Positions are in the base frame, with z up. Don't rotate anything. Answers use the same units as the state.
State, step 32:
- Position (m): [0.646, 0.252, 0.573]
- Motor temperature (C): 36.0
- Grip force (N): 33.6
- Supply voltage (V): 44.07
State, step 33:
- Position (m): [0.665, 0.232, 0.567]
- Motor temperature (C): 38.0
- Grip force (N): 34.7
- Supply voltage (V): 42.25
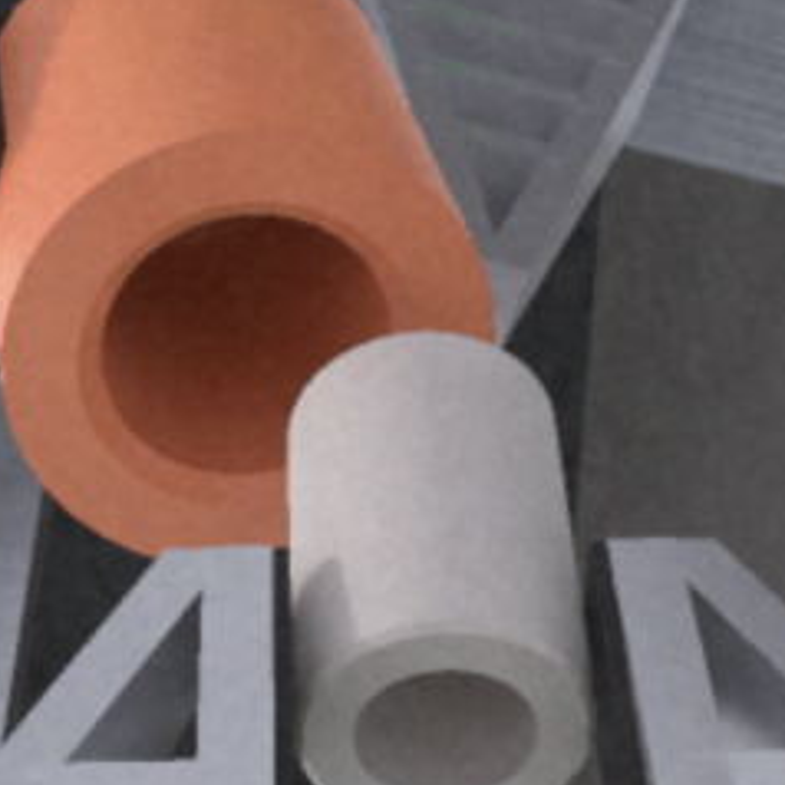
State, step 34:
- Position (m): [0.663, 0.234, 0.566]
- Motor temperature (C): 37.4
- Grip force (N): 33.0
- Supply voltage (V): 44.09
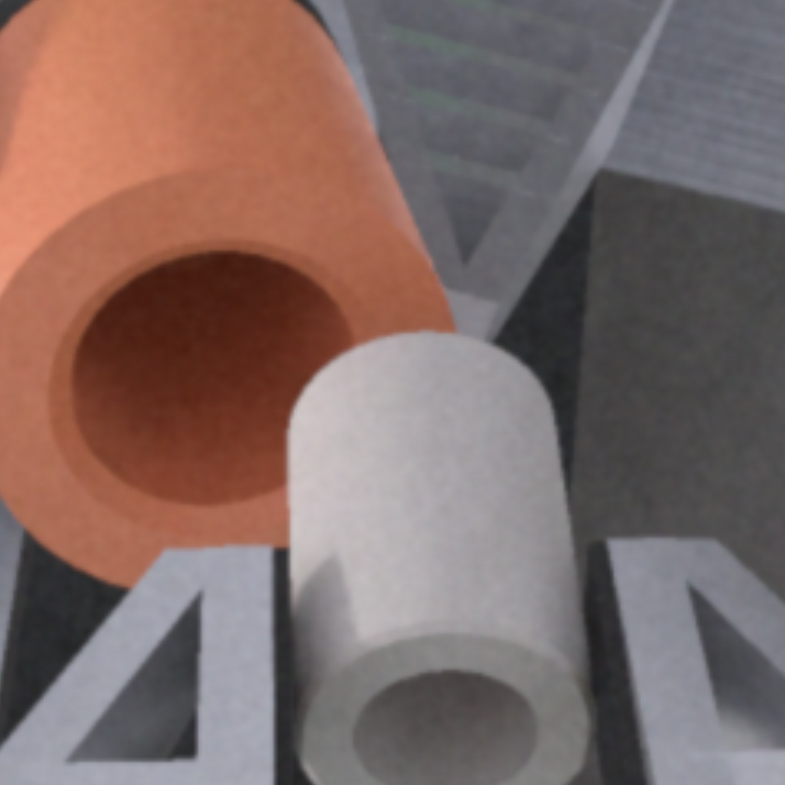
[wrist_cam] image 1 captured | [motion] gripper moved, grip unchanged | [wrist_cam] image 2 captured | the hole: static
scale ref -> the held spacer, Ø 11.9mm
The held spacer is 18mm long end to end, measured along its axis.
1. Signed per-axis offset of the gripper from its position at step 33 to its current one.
[-0.002, 0.002, -0.001]
